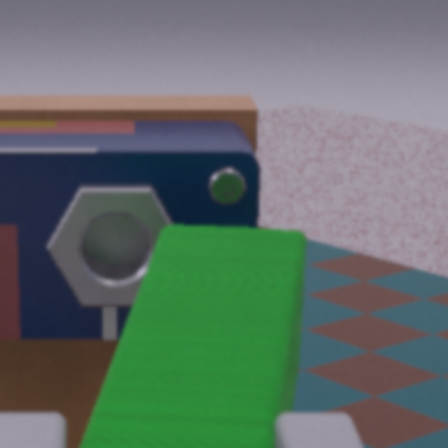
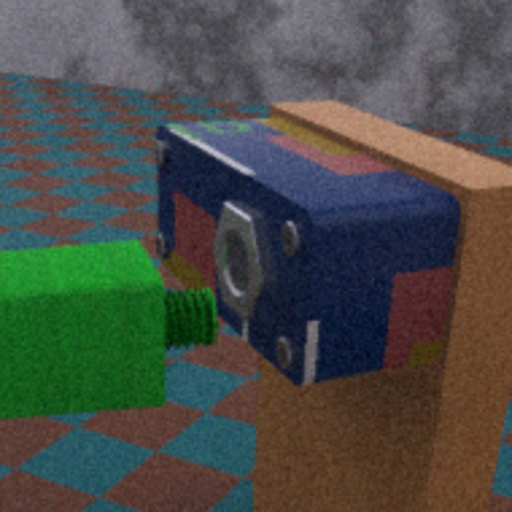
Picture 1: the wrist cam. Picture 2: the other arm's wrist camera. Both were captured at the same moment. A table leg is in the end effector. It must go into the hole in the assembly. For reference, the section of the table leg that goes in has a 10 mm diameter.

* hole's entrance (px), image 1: (115, 249)
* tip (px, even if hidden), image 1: (235, 280)
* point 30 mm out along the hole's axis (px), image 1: (116, 301)
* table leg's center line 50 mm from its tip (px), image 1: (208, 389)
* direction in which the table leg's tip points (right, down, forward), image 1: [0.14, -0.40, 0.90]
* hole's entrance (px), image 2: (235, 262)
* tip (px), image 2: (210, 316)
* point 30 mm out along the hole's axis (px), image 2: (77, 282)
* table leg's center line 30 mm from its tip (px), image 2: (27, 332)
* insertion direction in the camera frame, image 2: [0.91, -0.19, 0.36]
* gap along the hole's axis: 13 mm
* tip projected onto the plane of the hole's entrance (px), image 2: (279, 306)
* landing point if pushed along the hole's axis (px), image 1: (229, 259)

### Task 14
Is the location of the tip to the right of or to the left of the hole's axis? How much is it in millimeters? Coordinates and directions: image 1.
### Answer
right, 19 mm

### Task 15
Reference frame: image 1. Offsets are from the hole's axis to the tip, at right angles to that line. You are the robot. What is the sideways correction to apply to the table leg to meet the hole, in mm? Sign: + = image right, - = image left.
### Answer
-19 mm

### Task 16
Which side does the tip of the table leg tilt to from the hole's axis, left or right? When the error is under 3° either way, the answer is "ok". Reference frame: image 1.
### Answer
right

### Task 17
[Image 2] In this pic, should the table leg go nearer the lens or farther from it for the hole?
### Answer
Farther

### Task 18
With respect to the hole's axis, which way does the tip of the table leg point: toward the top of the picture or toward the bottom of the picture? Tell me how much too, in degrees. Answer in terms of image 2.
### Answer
down, 3°

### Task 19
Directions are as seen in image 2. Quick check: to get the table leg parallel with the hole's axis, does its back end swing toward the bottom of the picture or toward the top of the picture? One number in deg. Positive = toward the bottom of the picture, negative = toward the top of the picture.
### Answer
3
